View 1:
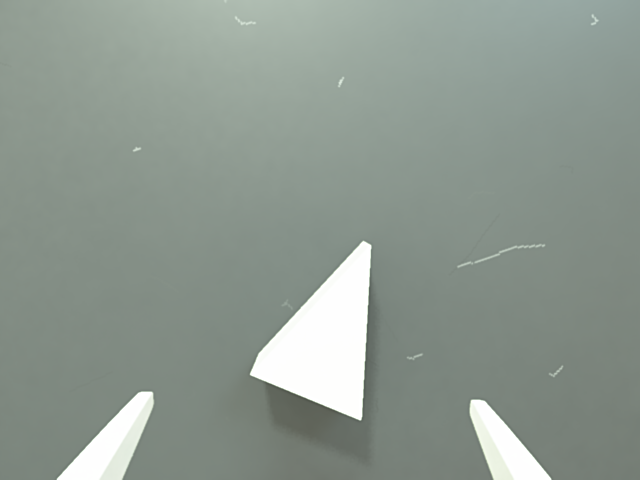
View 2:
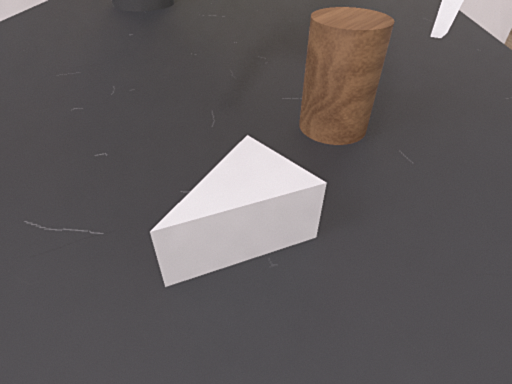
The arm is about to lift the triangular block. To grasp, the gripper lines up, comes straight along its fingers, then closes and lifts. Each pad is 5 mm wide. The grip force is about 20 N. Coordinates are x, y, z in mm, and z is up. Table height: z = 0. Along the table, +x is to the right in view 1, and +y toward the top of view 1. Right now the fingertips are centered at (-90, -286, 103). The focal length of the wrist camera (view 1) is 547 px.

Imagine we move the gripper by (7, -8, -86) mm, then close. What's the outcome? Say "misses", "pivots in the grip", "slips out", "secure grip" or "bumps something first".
secure grip

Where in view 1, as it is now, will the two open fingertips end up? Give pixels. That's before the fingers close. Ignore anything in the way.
(222, 353) and (432, 358)

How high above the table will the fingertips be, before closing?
18 mm
